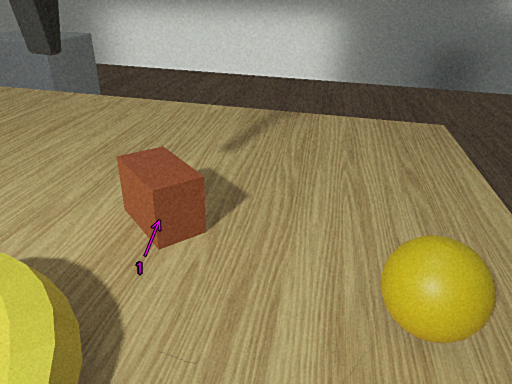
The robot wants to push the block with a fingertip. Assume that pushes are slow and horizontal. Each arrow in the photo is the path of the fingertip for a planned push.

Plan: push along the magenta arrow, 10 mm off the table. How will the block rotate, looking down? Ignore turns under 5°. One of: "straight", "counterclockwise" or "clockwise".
counterclockwise
